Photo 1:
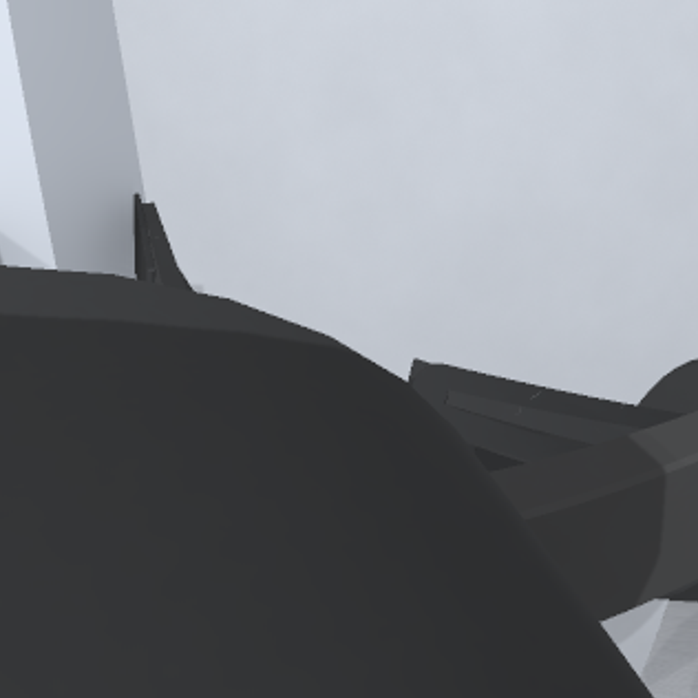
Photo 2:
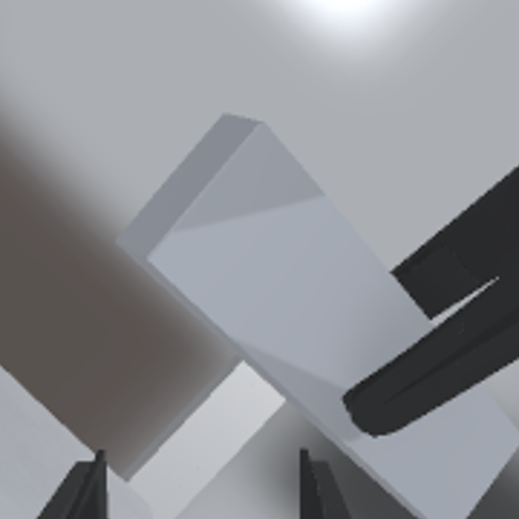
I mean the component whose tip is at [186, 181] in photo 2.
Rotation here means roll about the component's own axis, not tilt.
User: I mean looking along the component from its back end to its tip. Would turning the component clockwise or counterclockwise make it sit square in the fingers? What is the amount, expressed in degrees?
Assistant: Counterclockwise, 30.0°
